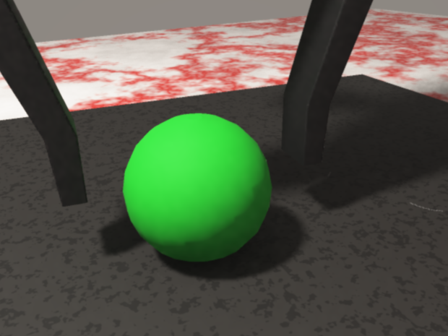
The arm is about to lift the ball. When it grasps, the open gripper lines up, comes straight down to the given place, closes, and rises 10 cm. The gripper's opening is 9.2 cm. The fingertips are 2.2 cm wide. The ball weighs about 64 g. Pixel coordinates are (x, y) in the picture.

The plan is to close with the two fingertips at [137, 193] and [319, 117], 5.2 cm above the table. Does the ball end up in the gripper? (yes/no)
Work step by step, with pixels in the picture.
Way in: clear.
The fingers overlap it by 0.3 cm from their tips.
They meet a corner or a slope.
That's too steep for friction to hold.
Answer: no
